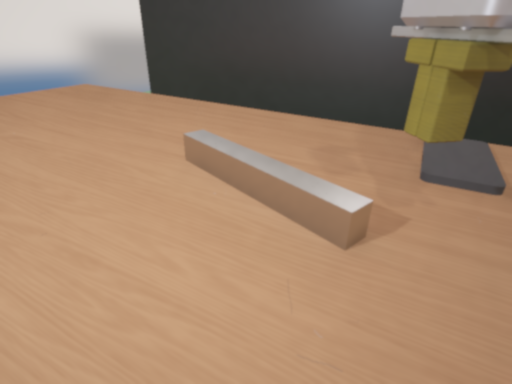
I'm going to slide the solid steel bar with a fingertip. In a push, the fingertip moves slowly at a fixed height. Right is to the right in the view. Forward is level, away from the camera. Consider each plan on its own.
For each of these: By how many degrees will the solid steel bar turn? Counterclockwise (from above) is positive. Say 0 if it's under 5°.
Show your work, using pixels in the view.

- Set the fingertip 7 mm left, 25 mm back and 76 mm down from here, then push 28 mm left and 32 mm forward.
Center of mass: [256, 175]
Path: [407, 264] to [351, 234]
The line of the push goes through the center of mass.
That leaves almost no lever to turn it.
Answer: 0

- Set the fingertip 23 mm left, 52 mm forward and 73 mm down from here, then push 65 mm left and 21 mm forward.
Center of mass: [256, 175]
Path: [351, 201] to [272, 188]
Looking along the push, its line passes 7 mm left of the center of mass.
Pushing on the left turns it clockwise.
Answer: -14

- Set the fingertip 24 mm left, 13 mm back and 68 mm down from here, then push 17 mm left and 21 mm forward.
Center of mass: [256, 175]
Path: [376, 242] to [343, 224]
The line of the push goes through the center of mass.
That leaves almost no lever to turn it.
Answer: 0
